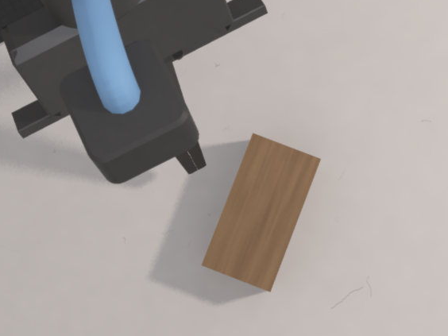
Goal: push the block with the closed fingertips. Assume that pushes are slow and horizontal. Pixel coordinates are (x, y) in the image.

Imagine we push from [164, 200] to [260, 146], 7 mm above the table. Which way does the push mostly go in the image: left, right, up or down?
right

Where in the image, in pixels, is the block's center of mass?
[261, 213]

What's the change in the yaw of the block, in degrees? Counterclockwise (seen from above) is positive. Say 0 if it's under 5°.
-11
